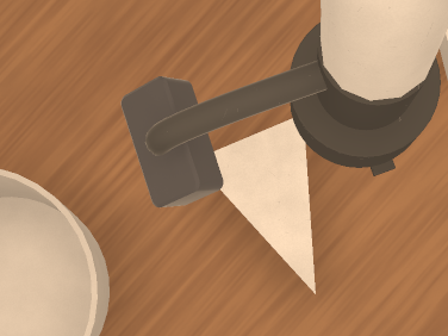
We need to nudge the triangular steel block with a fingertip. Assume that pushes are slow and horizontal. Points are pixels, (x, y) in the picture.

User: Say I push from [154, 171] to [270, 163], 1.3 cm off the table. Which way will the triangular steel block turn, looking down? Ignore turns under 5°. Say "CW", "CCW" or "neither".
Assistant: CW
